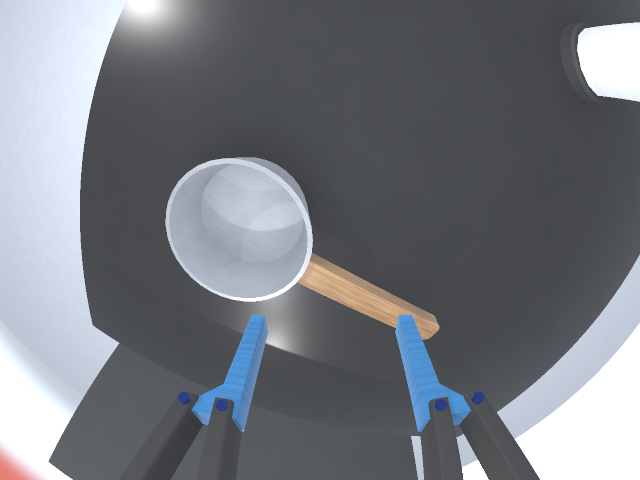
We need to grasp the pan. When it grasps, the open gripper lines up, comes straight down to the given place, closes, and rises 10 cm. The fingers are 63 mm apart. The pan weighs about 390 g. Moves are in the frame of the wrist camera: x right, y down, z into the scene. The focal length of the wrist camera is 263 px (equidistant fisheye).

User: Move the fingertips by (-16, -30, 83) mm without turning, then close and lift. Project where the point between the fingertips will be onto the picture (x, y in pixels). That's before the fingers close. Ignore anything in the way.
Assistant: (307, 253)

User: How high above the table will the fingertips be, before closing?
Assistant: 35 mm

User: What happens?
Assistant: It swings in the fingers, since they grip too far from its center of mass.

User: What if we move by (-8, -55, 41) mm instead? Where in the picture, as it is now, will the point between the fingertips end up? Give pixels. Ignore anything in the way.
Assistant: (315, 217)

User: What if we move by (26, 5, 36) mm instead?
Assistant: (370, 314)
